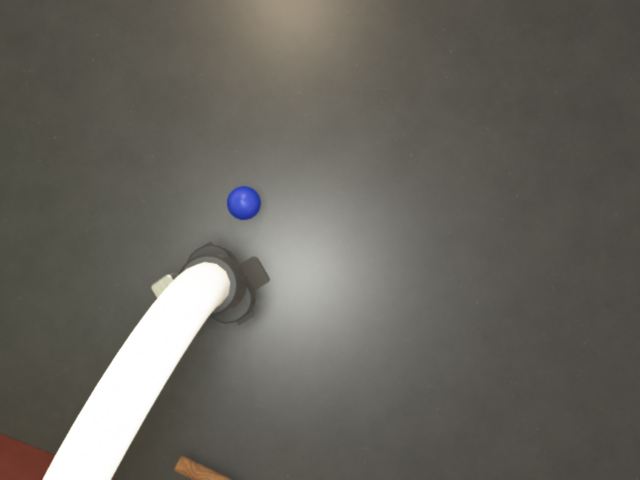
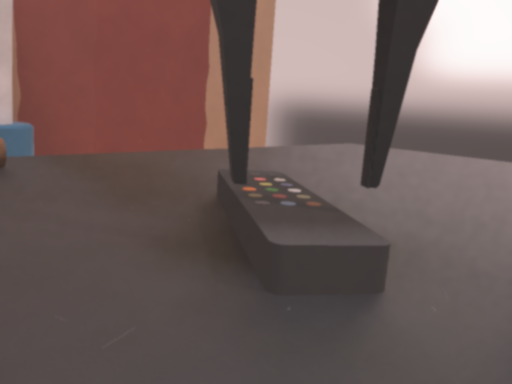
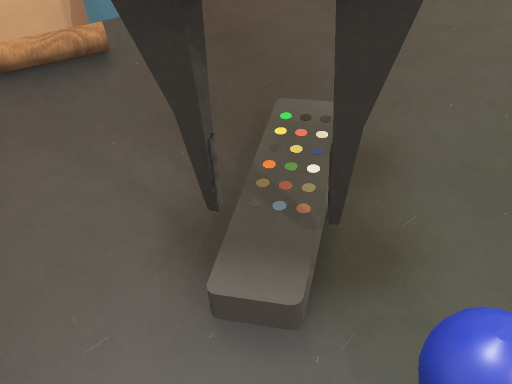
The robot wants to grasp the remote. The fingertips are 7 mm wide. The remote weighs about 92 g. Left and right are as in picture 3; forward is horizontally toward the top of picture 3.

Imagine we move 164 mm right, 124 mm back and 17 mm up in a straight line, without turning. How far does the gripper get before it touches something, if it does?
About 115 mm
